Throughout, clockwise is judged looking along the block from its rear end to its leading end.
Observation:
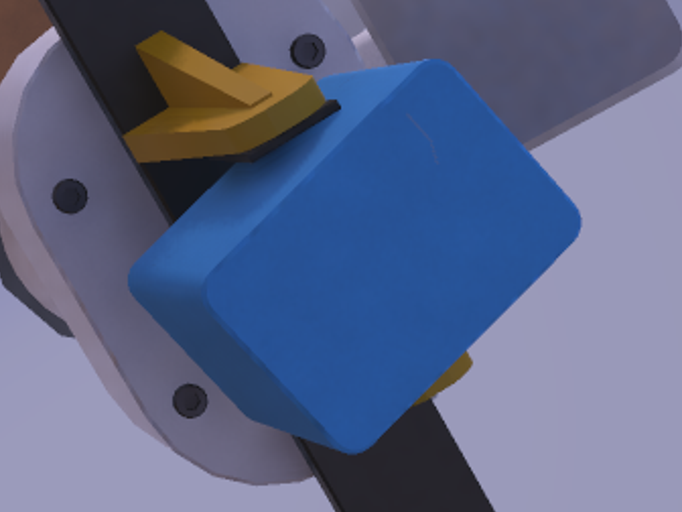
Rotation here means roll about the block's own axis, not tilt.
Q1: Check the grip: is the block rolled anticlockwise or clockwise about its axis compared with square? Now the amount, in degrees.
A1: Clockwise, 13°
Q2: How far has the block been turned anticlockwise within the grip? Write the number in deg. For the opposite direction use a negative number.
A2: -13
